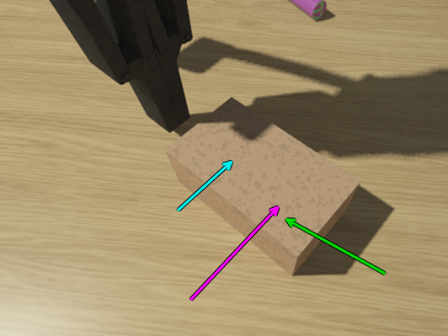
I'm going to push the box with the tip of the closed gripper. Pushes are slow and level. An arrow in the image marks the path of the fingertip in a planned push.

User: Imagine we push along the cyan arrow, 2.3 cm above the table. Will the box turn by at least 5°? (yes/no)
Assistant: yes
